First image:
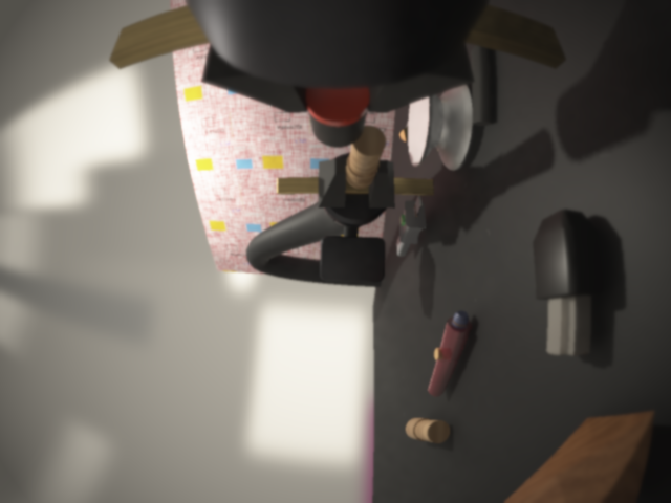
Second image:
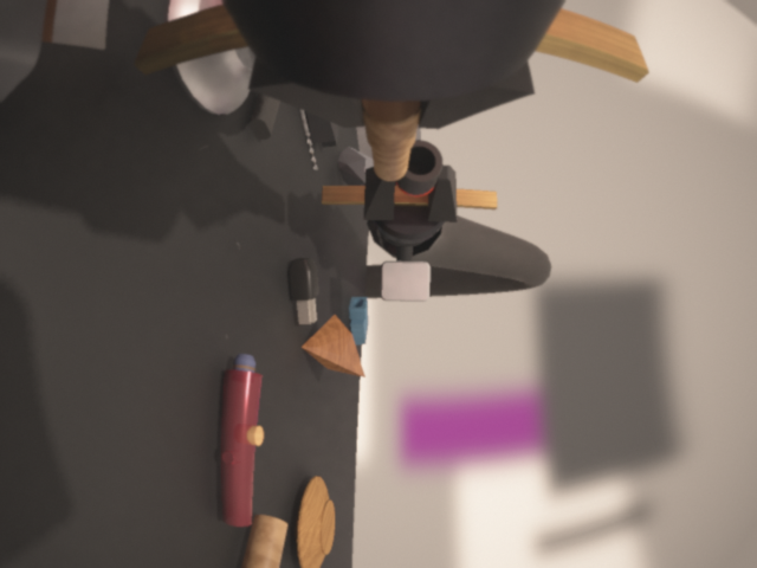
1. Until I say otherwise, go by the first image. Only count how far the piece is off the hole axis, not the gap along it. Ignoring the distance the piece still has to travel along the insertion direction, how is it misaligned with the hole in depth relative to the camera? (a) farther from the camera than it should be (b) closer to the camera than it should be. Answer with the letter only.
b
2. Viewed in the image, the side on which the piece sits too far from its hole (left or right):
Right
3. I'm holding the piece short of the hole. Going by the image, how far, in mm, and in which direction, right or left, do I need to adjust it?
14 mm, left
